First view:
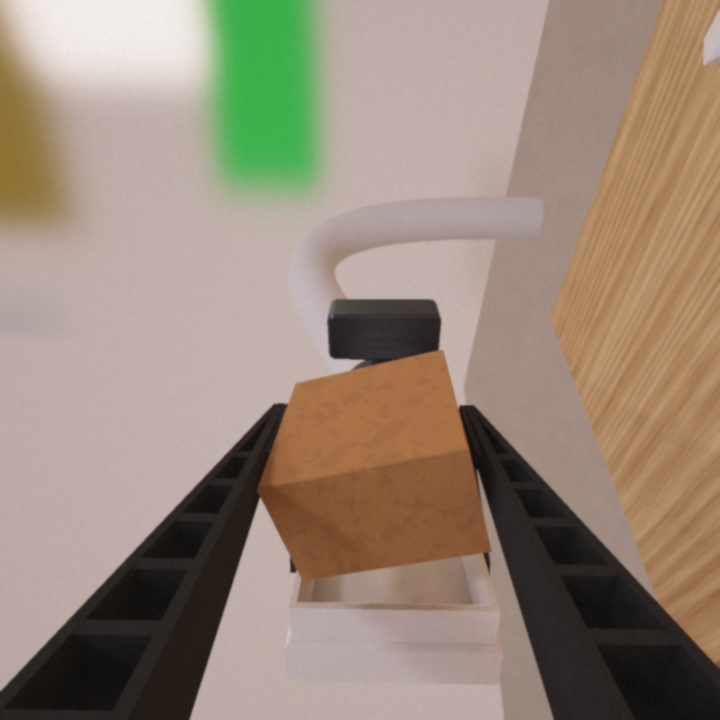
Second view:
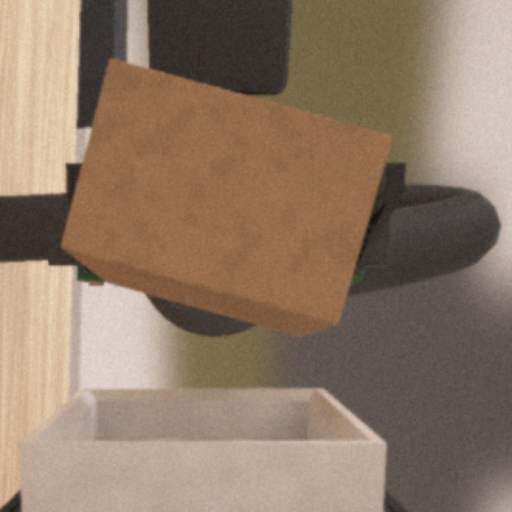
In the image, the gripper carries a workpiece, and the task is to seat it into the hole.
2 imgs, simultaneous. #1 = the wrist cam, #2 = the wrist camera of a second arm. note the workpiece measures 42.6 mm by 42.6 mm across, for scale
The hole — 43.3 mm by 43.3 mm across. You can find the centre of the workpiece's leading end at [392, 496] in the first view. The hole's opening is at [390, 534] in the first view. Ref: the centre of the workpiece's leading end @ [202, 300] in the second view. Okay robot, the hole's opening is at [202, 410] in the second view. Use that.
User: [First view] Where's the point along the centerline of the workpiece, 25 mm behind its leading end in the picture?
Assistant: [367, 420]
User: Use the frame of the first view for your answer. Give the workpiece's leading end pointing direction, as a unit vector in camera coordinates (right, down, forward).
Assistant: [0.27, 0.86, 0.42]
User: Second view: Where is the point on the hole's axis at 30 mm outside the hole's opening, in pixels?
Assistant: [202, 231]
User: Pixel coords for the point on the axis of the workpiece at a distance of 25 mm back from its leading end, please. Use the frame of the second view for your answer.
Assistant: [240, 162]
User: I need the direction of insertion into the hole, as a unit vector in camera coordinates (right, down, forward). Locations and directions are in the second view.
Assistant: [0.00, 0.98, 0.18]
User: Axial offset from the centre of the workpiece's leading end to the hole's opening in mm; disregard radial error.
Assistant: 18.6 mm
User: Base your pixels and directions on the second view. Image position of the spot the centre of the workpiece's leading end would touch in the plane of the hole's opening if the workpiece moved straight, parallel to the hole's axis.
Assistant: [202, 403]
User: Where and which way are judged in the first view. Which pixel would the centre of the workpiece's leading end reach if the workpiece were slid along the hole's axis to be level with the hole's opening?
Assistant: [391, 553]
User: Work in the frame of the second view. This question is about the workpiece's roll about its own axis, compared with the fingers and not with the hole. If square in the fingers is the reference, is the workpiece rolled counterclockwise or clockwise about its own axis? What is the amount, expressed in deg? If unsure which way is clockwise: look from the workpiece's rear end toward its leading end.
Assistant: Clockwise, 1°
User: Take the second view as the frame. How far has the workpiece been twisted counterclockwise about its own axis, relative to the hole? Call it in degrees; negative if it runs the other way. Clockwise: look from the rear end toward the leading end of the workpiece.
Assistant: -2
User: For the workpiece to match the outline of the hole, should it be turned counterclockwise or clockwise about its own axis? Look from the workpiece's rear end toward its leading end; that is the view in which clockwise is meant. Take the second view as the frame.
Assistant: Counterclockwise
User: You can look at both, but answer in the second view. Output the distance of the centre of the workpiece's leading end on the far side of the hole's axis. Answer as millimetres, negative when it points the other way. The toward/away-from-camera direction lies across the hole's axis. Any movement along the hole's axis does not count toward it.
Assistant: 7.2
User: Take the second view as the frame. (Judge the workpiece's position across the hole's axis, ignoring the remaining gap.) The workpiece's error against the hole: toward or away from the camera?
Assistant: Away
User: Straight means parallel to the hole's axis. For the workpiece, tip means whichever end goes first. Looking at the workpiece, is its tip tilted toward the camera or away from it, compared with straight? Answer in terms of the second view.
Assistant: toward
